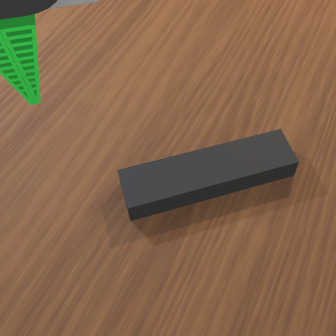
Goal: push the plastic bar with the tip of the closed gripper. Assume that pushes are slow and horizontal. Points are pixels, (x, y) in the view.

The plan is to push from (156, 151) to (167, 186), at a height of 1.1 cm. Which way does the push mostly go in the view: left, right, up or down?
down

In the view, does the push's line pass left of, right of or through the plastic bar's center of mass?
Left of it

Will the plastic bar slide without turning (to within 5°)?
No
